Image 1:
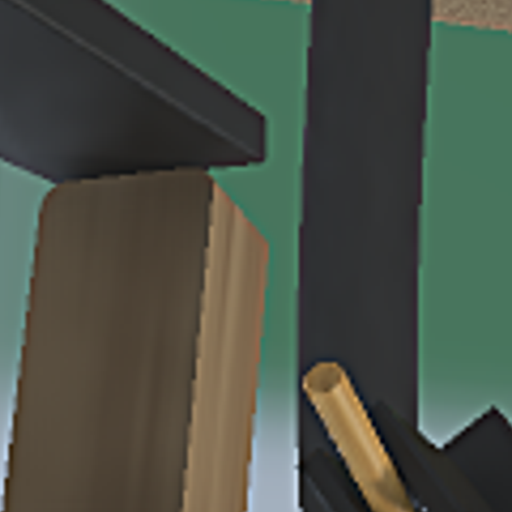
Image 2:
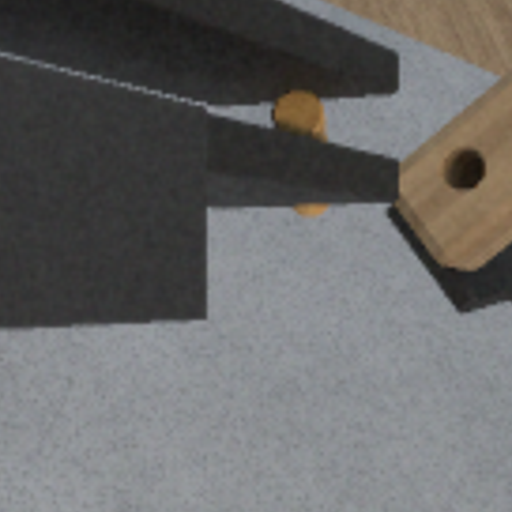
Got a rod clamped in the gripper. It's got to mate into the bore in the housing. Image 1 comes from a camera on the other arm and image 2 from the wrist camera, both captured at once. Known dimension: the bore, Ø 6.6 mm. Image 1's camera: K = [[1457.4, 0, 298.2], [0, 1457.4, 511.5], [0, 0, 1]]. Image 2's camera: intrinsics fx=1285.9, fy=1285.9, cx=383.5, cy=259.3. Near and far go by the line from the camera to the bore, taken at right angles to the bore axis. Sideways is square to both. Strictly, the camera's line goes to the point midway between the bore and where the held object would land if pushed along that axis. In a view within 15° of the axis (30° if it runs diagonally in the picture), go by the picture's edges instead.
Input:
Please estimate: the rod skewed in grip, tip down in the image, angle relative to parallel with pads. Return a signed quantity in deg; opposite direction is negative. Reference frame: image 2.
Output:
12
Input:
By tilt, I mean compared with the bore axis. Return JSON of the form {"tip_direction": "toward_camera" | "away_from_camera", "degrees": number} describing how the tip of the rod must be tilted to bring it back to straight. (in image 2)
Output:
{"tip_direction": "toward_camera", "degrees": 15}
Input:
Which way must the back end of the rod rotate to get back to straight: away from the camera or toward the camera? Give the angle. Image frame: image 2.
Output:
Away from the camera, 15°
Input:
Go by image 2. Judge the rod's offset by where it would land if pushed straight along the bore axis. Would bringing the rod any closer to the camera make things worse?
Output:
No
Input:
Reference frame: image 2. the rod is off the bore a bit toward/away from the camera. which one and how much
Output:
away, 5.5 mm
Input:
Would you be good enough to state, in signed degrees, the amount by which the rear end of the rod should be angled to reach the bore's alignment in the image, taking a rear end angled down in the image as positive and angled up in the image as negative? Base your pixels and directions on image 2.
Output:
+16°
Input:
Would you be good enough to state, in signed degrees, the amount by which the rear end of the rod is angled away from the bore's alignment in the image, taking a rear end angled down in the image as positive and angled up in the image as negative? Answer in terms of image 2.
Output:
-16°
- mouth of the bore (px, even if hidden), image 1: (175, 357)
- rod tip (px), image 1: (322, 376)
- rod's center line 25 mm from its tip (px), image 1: (384, 492)
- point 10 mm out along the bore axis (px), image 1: (214, 389)
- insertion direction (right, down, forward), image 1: [-0.35, -0.26, -0.90]
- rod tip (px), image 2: (310, 197)
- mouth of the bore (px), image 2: (462, 169)
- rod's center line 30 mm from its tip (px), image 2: (298, 117)
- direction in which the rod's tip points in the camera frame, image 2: [-0.02, 0.22, 0.97]
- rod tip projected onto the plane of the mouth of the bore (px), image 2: (405, 223)
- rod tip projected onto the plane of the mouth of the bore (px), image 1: (194, 246)
